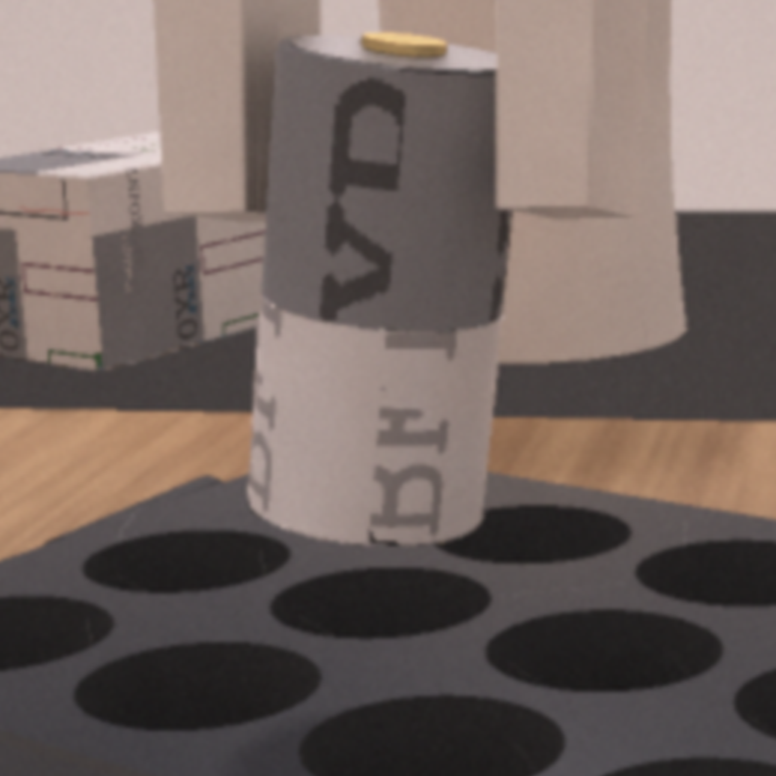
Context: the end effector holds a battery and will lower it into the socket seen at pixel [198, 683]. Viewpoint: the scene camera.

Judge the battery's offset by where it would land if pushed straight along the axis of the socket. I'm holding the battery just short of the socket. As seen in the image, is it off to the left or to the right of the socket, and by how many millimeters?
To the right, 19.7 mm
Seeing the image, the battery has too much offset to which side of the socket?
The right
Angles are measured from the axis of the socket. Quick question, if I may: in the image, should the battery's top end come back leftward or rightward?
It should come back 7° leftward.
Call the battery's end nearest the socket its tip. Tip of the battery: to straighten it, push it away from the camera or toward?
Toward
